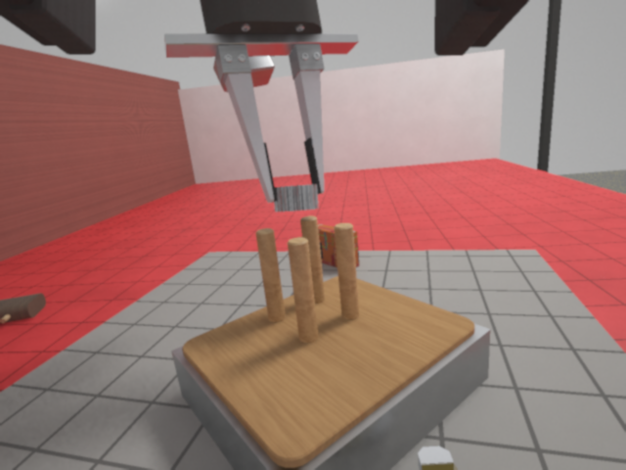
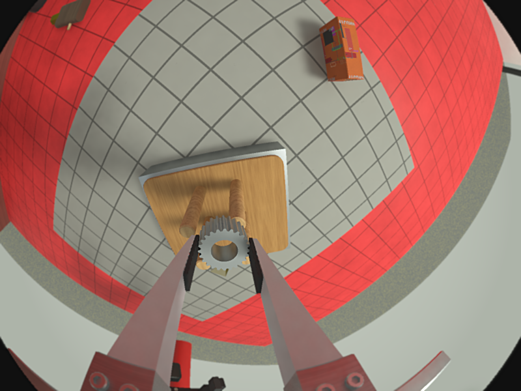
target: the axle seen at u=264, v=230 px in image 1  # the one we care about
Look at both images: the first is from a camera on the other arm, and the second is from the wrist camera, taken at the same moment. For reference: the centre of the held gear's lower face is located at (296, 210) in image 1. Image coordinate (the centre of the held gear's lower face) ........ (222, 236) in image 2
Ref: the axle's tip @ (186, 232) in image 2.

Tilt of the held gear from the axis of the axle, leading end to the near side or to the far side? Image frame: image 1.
Near side
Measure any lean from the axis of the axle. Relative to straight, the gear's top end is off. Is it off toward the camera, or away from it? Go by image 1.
away
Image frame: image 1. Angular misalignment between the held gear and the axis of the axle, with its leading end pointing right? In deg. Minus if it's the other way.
-3
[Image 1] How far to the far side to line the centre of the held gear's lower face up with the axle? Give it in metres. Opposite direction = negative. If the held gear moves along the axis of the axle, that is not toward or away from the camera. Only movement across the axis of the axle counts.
-0.013
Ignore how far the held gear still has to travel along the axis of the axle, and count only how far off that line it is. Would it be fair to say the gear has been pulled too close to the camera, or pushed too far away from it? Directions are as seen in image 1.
pushed
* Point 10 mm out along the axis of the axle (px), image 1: (262, 214)
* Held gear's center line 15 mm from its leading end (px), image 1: (295, 187)
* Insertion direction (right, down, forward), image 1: [0.10, 0.95, 0.28]
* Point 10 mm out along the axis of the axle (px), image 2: (183, 242)
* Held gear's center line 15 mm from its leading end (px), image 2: (224, 250)
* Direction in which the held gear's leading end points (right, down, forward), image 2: [-0.23, -0.34, 0.91]
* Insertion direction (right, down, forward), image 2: [-0.12, -0.47, 0.87]
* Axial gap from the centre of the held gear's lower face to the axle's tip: 0.008 m
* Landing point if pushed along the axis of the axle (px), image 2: (223, 228)
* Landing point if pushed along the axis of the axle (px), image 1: (298, 221)
